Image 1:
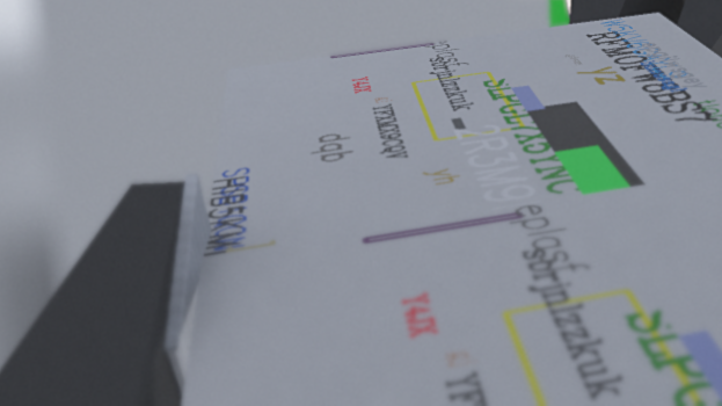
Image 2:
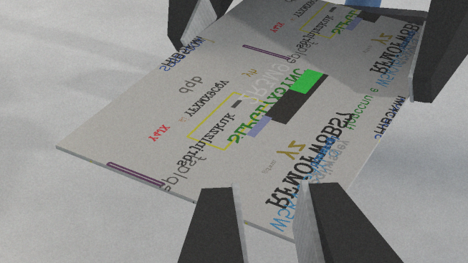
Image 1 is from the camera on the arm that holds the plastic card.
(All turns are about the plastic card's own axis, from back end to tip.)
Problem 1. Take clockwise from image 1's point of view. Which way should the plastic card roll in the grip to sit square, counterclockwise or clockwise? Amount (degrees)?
Clockwise, 5 degrees
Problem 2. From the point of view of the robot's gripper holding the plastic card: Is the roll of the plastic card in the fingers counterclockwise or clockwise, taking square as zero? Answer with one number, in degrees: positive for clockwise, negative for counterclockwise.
-5
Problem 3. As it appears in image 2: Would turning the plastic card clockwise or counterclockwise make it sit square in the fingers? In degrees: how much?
Counterclockwise, 5 degrees
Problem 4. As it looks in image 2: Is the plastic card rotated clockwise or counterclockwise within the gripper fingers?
Clockwise
